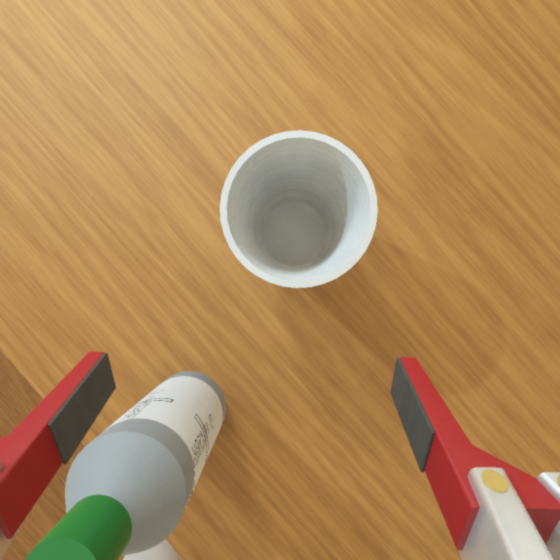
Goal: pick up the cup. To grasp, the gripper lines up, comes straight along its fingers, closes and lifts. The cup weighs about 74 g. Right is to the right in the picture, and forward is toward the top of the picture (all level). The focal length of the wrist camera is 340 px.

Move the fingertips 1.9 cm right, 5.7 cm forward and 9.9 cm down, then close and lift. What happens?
It's held firmly, and lifts cleanly.
